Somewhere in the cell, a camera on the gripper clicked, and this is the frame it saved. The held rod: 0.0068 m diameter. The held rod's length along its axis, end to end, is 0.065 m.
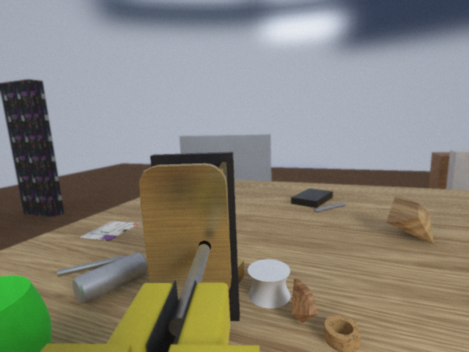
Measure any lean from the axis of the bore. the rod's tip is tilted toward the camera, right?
no
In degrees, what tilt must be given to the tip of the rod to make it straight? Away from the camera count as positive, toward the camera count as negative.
-4.1°
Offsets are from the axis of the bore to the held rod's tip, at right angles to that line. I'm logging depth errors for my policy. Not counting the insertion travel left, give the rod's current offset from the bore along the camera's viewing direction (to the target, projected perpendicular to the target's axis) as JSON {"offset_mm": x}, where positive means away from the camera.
{"offset_mm": -3.8}
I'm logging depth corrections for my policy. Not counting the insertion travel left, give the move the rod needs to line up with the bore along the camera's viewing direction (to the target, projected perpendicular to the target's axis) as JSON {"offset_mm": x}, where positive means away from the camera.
{"offset_mm": 3.8}
